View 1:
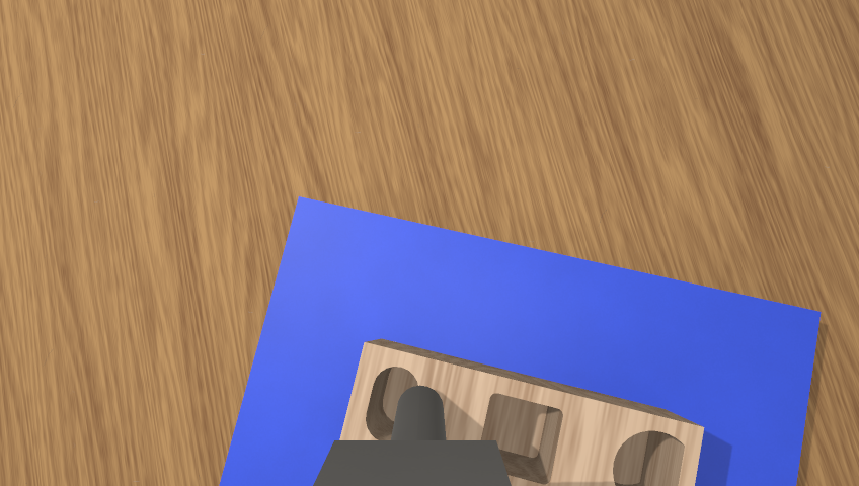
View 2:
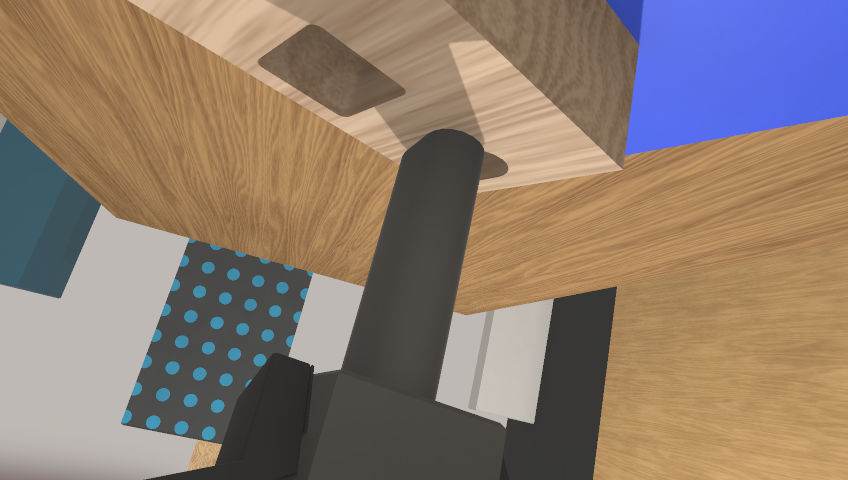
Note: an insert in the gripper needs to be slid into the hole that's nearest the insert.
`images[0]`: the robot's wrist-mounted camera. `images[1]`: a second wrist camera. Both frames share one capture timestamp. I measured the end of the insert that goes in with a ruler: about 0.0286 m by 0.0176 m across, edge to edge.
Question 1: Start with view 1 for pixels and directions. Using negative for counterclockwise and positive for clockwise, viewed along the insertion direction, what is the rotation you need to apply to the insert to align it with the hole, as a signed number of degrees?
+13°

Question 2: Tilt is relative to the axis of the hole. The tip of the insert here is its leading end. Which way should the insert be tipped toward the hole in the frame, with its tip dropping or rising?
dropping

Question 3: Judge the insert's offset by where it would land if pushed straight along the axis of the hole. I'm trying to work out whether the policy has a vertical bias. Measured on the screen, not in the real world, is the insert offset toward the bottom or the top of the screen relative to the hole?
Bottom

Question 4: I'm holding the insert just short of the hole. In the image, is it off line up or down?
down

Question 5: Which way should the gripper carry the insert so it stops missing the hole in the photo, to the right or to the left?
It should carry it to the left.

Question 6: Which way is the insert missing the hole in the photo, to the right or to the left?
It's missing it to the right.

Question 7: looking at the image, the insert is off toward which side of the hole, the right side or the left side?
the right side

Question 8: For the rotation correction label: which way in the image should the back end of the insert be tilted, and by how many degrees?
Left, 5°

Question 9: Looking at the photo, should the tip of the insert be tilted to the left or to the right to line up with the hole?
To the right.

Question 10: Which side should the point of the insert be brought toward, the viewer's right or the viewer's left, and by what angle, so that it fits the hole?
The viewer's right, 5°
